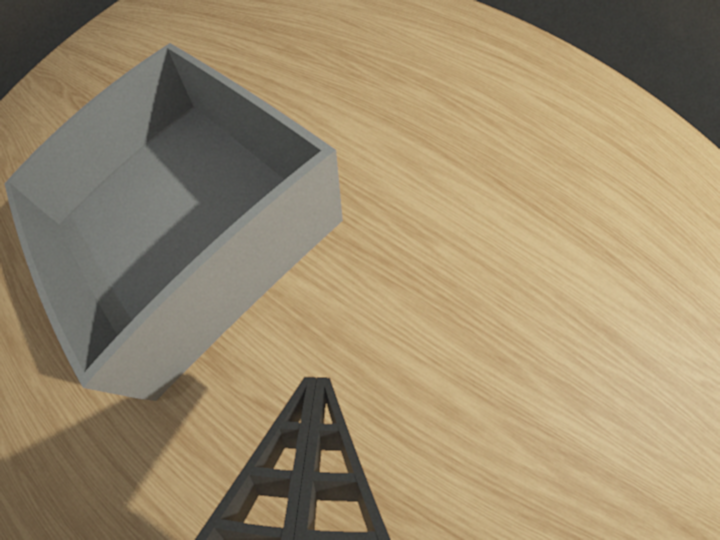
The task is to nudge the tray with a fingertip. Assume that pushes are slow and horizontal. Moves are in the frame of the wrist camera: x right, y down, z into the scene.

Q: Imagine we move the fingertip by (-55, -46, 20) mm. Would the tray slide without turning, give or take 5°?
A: Yes

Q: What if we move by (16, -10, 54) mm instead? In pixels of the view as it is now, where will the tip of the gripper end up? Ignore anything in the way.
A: (365, 330)

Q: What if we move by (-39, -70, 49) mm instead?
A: (245, 197)

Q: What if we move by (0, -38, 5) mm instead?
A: (318, 266)
